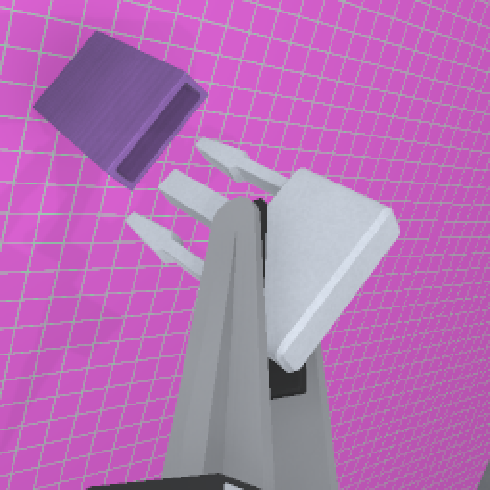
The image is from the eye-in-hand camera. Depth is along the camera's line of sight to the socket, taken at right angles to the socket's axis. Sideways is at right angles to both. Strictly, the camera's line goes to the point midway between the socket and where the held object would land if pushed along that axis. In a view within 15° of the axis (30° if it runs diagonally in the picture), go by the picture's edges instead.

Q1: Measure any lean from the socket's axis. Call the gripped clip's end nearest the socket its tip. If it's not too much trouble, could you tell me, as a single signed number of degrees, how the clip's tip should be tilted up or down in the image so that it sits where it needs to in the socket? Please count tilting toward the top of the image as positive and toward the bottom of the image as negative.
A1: +4°

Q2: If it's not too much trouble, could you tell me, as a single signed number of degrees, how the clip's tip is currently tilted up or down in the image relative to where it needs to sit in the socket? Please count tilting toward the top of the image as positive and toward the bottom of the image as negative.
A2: -4°

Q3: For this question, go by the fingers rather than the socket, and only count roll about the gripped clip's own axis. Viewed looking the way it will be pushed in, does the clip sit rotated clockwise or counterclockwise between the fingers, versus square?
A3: clockwise

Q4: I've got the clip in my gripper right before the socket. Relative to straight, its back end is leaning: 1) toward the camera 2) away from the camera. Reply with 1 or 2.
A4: 2

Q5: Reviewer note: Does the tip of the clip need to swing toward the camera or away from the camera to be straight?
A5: The tip needs to swing 5° away from the camera.

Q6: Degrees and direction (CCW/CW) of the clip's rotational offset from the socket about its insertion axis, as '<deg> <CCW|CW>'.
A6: 10 CW

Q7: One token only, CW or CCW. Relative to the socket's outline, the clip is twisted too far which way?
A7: CW

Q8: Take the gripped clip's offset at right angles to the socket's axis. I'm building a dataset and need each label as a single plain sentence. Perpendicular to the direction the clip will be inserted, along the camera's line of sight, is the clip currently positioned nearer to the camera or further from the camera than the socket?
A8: It is positioned nearer to the camera.

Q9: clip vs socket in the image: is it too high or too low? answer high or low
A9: low
